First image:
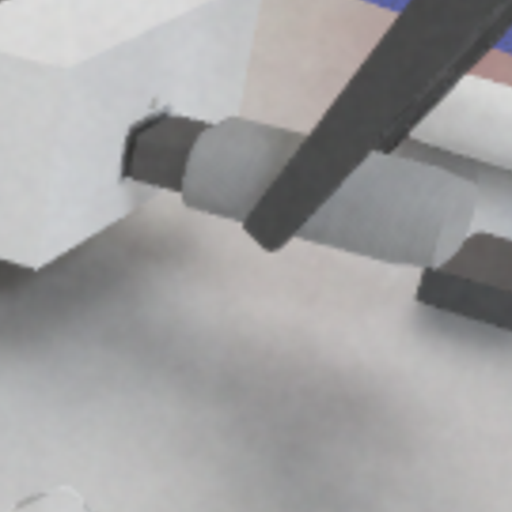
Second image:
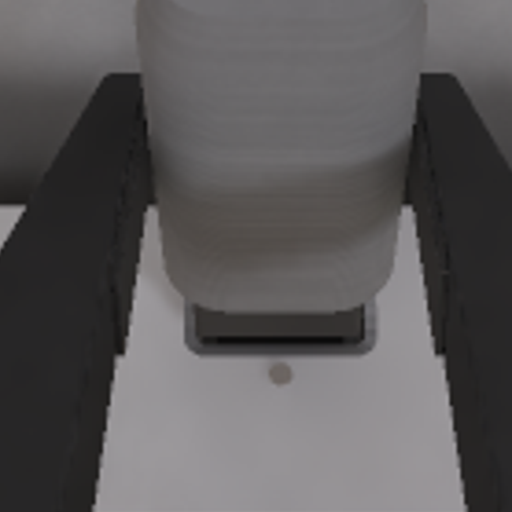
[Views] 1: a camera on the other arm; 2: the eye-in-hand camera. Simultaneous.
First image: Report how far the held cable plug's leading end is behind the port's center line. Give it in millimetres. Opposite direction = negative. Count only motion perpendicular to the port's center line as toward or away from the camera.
0
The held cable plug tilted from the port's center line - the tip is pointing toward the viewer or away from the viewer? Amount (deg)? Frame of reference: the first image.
0°
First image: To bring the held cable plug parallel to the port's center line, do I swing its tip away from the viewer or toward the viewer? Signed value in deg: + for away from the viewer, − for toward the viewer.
0
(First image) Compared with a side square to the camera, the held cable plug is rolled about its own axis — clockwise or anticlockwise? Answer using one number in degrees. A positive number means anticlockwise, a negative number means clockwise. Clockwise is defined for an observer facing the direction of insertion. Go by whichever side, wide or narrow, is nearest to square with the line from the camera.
19
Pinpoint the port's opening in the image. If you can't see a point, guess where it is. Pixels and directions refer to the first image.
(145, 144)
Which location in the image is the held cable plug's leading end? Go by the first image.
(152, 146)
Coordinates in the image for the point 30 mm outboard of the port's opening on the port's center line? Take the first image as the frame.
(333, 193)
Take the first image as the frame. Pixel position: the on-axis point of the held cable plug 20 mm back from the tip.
(275, 178)
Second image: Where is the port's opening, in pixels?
(280, 306)
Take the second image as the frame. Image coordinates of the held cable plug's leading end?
(278, 301)
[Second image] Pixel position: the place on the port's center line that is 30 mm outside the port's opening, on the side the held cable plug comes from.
(280, 118)
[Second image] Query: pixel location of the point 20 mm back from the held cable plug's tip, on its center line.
(279, 182)
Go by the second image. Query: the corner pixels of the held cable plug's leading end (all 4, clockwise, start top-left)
(197, 265), (358, 265), (360, 338), (195, 337)
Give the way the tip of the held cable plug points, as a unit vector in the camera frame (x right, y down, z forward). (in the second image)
[-0.01, 0.56, 0.83]
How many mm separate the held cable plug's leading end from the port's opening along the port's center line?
1 mm
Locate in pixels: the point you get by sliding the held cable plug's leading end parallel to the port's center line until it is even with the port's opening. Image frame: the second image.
(278, 306)
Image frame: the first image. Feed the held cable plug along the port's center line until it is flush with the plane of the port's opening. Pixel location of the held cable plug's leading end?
(145, 144)
